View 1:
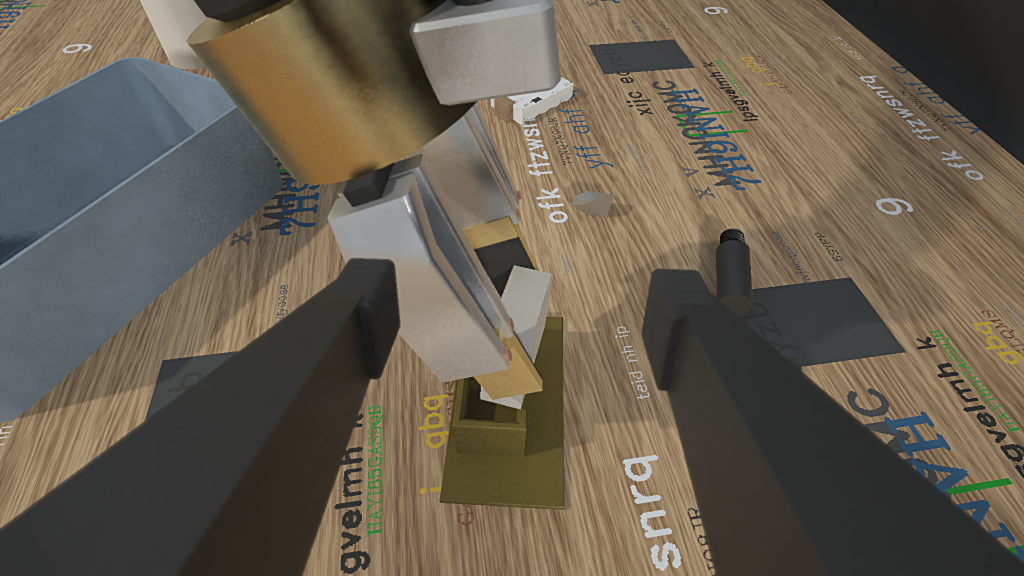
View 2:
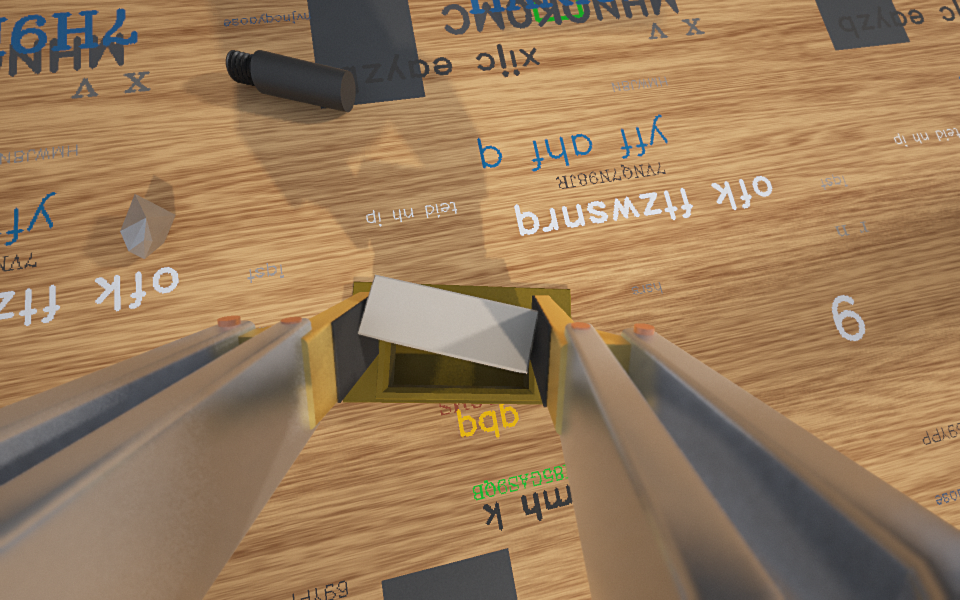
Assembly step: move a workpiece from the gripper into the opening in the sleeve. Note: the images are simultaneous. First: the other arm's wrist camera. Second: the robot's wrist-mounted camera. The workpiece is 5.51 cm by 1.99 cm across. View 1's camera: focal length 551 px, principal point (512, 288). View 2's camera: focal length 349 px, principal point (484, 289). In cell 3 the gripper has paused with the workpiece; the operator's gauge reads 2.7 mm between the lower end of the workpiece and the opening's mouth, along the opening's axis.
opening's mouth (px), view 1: (494, 364)
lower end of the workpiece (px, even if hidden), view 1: (514, 360)
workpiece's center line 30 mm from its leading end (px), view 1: (518, 322)
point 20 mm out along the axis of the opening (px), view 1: (494, 342)
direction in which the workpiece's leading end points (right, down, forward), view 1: [-0.06, 0.70, 0.71]
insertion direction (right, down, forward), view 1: [-0.01, 0.65, 0.76]
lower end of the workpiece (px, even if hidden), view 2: (458, 333)
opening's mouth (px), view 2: (460, 358)
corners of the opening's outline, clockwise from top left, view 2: (391, 326), (529, 330), (529, 389), (387, 387)
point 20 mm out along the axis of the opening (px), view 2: (461, 359)
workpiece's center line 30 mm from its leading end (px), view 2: (451, 325)
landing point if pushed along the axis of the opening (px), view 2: (458, 334)
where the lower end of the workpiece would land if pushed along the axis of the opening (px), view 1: (514, 363)
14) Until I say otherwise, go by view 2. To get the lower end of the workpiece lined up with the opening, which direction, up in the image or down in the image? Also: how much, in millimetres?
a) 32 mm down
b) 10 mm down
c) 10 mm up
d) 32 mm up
b
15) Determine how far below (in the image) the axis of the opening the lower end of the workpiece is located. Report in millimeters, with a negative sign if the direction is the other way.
-10
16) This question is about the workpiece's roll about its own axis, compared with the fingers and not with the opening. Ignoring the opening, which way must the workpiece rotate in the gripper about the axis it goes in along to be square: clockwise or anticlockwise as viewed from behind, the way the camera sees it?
anticlockwise
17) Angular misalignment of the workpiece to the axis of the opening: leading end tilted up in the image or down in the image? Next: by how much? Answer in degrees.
down, 2°
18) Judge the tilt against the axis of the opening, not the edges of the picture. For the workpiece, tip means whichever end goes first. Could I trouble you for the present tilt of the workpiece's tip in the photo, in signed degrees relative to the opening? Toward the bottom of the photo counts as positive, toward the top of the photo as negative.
+2°
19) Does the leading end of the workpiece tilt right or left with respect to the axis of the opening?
right
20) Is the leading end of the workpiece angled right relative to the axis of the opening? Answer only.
yes
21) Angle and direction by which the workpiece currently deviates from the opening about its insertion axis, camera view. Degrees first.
12° clockwise
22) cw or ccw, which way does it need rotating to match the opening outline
ccw
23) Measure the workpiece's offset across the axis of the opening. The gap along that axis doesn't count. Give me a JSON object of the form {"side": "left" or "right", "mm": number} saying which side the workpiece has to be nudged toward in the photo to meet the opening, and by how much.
{"side": "right", "mm": 1}
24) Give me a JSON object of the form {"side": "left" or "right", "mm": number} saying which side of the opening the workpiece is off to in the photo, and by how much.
{"side": "left", "mm": 1}
